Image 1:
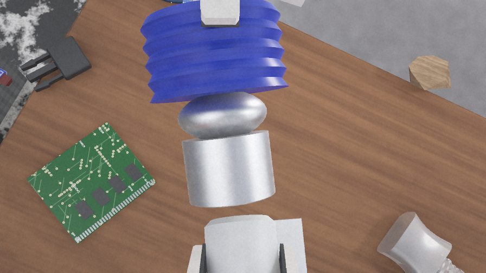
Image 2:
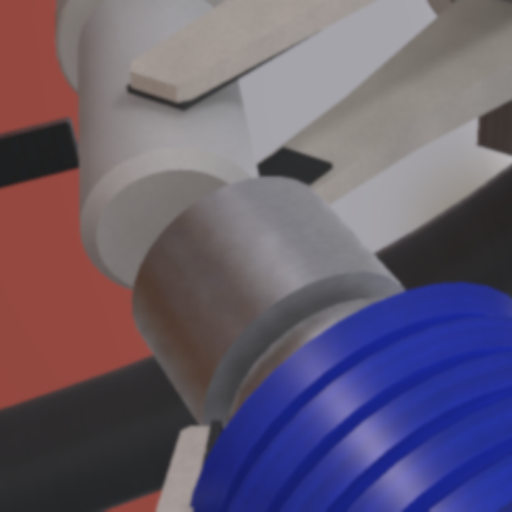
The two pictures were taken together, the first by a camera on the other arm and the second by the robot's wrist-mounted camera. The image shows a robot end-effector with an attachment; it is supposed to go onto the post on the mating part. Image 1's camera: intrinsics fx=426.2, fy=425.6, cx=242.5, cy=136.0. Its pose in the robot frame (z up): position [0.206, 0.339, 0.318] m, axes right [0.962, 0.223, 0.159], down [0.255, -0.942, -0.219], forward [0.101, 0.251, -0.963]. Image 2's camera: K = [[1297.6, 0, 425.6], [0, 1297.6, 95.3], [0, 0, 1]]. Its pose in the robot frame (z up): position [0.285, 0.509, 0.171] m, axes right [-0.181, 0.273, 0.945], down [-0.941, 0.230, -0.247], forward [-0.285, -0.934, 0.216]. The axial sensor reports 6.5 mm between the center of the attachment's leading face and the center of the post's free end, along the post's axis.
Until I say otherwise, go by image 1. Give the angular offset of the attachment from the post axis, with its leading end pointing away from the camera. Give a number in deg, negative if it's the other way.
+20
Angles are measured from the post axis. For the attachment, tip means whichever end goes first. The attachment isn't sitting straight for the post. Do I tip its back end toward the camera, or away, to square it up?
Away
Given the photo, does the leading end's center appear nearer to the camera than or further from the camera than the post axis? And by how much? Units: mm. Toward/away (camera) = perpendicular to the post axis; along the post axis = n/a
Nearer, 7.0 mm
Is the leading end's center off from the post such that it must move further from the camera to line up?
Yes
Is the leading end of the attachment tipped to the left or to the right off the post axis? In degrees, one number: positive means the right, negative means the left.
+3
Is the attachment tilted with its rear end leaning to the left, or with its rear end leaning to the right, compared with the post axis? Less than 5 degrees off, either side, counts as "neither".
neither
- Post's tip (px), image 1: (239, 219)
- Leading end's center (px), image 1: (232, 197)
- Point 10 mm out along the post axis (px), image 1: (237, 189)
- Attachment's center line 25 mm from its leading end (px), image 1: (223, 121)
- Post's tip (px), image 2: (175, 233)
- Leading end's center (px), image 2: (235, 269)
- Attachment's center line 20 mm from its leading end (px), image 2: (313, 370)
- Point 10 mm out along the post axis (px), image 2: (181, 282)
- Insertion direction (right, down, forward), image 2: [-0.23, -0.52, 0.83]
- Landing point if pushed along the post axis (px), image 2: (230, 238)
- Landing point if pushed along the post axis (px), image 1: (234, 217)
